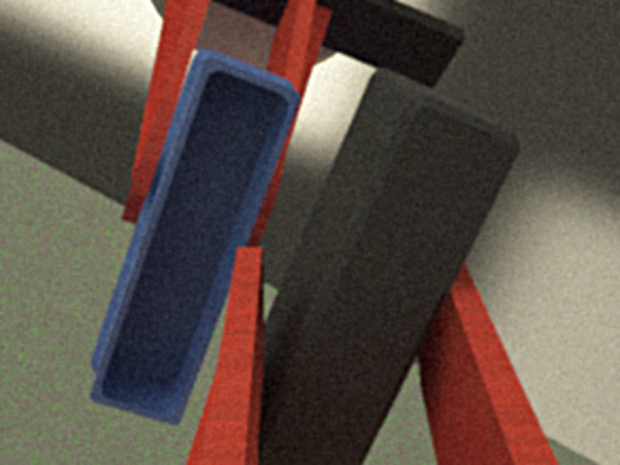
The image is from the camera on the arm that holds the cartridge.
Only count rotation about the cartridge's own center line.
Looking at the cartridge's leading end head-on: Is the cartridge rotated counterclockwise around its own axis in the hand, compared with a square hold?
Yes
